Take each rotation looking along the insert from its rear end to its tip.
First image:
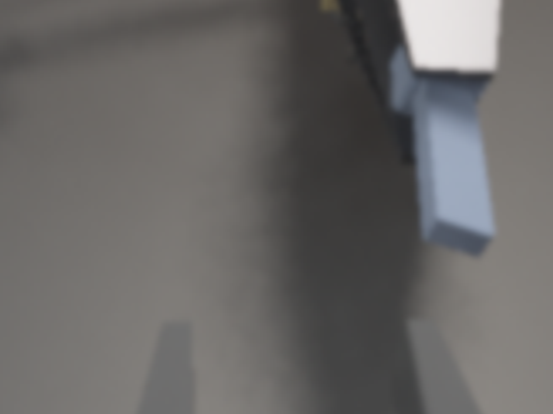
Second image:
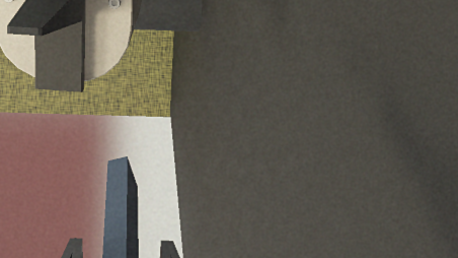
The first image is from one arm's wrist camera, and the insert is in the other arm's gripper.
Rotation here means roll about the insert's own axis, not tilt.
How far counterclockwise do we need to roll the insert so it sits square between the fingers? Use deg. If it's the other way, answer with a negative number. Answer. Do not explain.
-17
